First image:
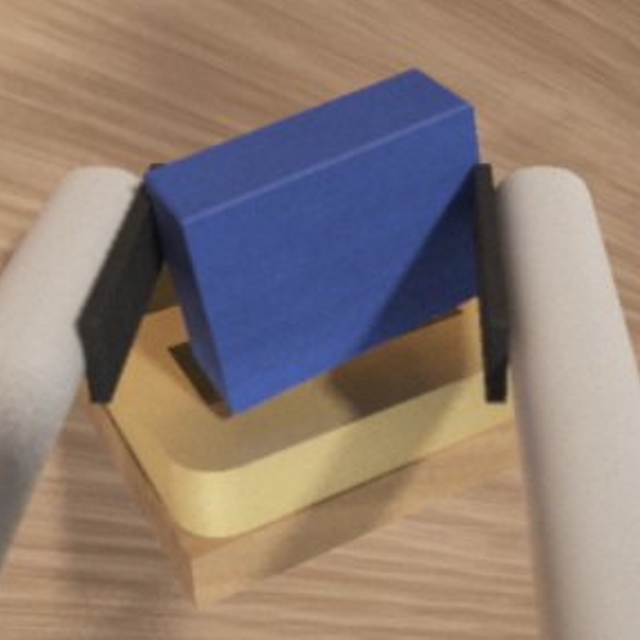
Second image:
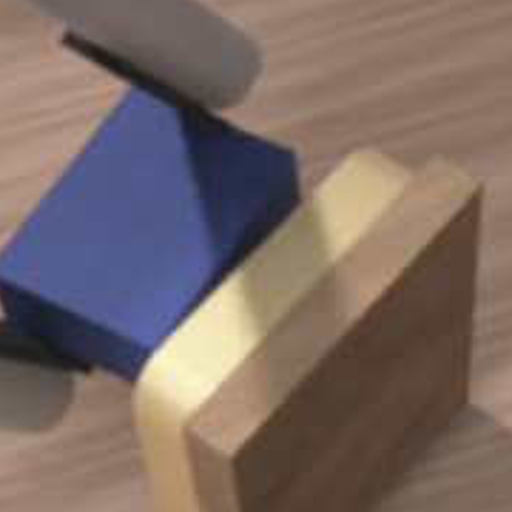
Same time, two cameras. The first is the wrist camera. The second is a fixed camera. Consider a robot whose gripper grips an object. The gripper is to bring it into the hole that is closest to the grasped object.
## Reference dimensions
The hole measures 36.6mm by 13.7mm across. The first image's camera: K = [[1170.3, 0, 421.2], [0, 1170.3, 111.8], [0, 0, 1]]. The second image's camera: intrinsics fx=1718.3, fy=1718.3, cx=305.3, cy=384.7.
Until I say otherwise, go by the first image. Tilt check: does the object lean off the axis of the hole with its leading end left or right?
right
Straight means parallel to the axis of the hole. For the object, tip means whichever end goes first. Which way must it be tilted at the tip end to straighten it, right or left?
left
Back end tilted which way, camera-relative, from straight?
Toward the camera.
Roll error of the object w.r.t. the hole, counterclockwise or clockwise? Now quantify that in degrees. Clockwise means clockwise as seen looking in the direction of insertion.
clockwise, 1 degree
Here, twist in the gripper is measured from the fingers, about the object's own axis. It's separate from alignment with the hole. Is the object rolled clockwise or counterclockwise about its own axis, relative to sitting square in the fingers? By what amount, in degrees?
counterclockwise, 31 degrees
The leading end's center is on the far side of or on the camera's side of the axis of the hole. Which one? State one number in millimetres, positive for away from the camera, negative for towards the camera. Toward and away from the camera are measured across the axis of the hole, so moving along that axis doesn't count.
-7
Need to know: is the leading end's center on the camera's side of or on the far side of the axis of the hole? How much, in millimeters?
camera's side, 7 mm
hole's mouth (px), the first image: [318, 330]
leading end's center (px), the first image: [347, 323]
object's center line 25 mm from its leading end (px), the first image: [312, 151]
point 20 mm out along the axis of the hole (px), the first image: [312, 195]
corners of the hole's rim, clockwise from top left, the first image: [166, 348], [410, 266], [464, 313], [207, 406]
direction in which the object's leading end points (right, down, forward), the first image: [0.13, 0.87, 0.48]
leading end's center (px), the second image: [234, 276]
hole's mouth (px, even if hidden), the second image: [268, 329]
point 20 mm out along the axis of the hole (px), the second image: [157, 258]
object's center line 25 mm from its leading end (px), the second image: [79, 207]
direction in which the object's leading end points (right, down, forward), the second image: [0.87, 0.40, -0.30]
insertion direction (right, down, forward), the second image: [0.78, 0.51, -0.36]
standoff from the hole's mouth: 5 mm
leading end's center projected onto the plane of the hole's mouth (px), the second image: [265, 295]
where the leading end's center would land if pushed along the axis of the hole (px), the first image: [348, 359]
